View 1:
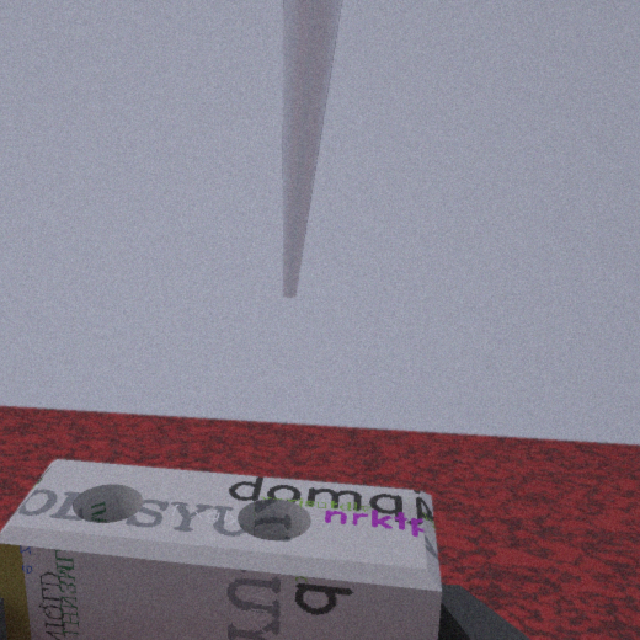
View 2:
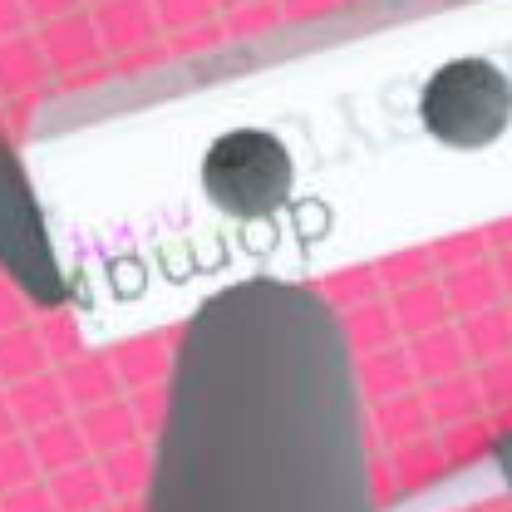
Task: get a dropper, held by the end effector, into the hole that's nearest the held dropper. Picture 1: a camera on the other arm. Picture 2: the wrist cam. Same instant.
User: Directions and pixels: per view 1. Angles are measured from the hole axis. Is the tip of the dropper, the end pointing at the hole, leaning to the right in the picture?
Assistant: No

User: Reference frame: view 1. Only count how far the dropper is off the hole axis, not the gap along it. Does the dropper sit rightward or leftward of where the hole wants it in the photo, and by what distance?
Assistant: Rightward, 1.3 mm

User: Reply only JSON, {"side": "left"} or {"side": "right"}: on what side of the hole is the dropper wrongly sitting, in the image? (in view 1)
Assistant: {"side": "right"}

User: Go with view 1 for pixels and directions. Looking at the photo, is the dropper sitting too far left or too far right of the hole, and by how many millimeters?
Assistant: Too far right, 1.3 mm

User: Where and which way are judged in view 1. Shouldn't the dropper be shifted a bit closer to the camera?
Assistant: Yes

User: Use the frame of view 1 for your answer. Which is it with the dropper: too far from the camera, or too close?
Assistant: Too far from the camera, 3.5 mm.
